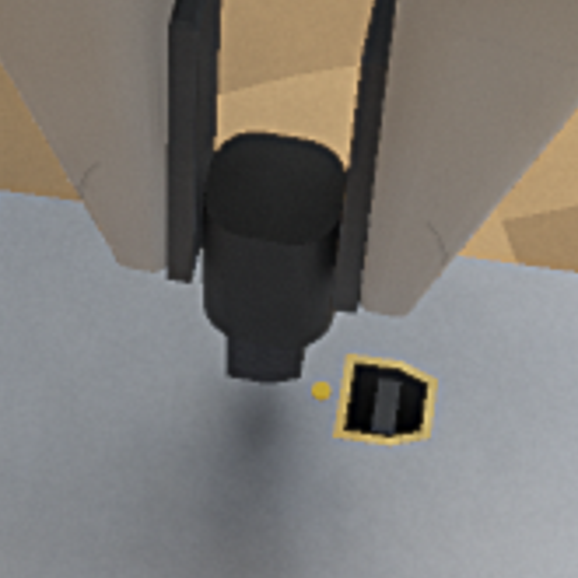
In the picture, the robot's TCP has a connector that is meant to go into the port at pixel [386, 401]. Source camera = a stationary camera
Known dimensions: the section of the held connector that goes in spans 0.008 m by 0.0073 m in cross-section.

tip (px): (269, 348)
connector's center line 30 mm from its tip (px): (274, 205)
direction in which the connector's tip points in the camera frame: [0.03, 0.34, 0.94]
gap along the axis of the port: 5.3 mm
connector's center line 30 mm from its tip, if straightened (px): (286, 158)
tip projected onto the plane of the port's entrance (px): (266, 377)

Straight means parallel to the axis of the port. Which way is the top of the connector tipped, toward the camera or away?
toward

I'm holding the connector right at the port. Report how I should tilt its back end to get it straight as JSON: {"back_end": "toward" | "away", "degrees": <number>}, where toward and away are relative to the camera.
{"back_end": "away", "degrees": 10}

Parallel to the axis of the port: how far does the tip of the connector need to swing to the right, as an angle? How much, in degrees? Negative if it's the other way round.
-1

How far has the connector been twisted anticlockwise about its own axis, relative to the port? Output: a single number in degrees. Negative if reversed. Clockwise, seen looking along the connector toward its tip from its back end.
-3

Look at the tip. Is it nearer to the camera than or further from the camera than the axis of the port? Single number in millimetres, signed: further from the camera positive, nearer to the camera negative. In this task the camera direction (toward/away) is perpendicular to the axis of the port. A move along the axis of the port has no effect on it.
+1.1
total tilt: 10°
